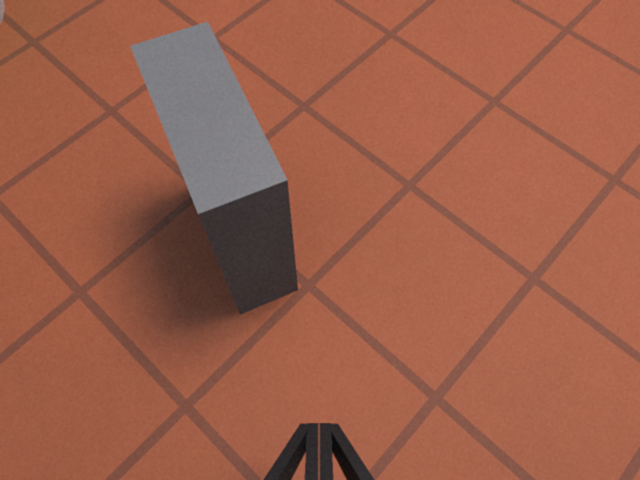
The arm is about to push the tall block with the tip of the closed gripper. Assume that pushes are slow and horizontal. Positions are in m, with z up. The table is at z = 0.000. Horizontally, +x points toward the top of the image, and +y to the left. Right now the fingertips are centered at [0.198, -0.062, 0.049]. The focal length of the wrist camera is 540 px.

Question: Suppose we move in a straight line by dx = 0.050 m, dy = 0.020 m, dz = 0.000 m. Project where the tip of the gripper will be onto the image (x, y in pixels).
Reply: [245, 233]

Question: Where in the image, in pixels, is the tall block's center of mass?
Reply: [225, 184]

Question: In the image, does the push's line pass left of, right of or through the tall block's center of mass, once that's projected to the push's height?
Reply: Through it

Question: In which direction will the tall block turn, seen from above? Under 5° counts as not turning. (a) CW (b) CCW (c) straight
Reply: c
